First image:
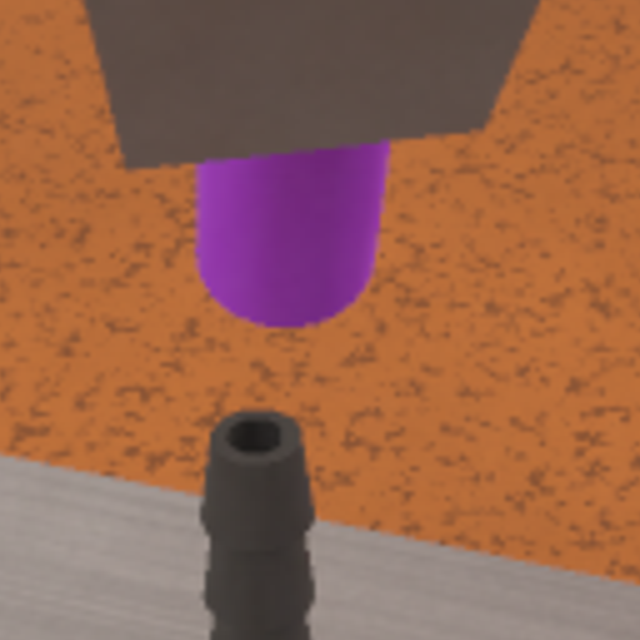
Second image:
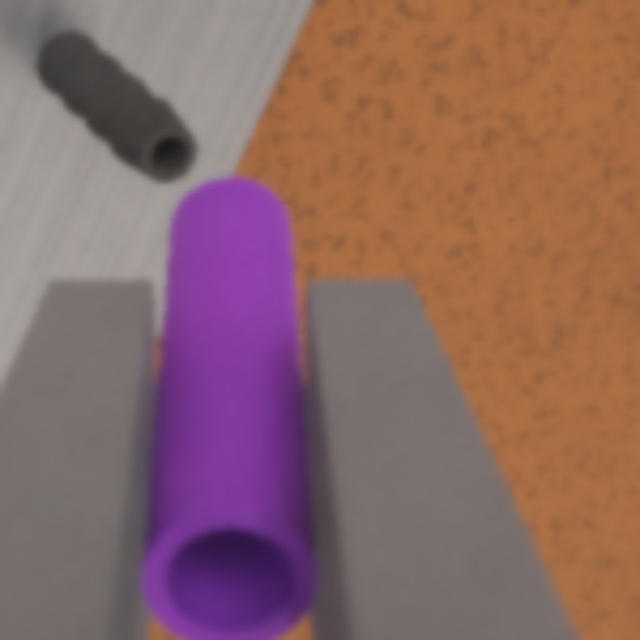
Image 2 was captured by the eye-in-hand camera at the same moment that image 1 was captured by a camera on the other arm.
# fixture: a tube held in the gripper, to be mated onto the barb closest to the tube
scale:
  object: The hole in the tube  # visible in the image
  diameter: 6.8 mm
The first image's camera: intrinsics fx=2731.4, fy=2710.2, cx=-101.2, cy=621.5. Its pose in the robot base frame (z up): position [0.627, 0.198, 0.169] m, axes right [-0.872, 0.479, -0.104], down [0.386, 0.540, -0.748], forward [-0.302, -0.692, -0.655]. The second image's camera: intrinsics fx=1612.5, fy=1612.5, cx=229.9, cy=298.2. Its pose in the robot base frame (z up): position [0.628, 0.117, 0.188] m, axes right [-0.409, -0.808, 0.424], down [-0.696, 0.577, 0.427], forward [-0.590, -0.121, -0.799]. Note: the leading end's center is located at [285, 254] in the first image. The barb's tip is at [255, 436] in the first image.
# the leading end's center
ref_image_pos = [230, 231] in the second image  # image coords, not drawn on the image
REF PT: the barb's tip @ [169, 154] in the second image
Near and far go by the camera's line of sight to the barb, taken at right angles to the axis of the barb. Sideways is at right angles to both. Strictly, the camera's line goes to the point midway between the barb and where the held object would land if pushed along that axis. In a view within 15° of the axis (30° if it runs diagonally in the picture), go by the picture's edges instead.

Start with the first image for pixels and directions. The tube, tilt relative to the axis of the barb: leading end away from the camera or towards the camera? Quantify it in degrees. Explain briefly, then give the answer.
If it were straight, the tube would be seen about 56° from end-on
It's seen about 31° from end-on
Its tail end leans 56 - 31 = 25° towards the camera, so its leading end points away from the camera
Answer: 25 degrees away

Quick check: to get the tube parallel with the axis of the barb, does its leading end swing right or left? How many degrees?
2 degrees right

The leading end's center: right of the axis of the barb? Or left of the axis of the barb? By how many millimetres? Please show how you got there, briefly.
Leading end at [285, 254], barb at [255, 436]
Gap along the axis ≈ 11.8 mm
Pushed straight on, it lands at [287, 433]
Its miss has a component of 32.0 px right
Scale that way ≈ 18.53 px/mm
Offset = 32.0 / 18.53 = 1.7 mm
Answer: 1.7 mm right
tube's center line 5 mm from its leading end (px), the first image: [289, 202]
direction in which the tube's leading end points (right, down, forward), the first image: [0.09, 0.40, 0.91]
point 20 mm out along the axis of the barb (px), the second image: [280, 254]
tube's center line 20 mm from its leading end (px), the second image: [230, 363]
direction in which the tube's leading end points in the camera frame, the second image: [0.00, -0.46, 0.89]
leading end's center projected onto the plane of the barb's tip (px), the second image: [169, 174]

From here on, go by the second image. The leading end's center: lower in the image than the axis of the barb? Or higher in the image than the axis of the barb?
lower

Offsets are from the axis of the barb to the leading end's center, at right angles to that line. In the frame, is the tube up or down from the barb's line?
It's down from the line in the frame.

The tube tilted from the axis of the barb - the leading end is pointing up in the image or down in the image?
up

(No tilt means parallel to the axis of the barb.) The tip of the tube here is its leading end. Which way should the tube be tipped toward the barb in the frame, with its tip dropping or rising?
dropping
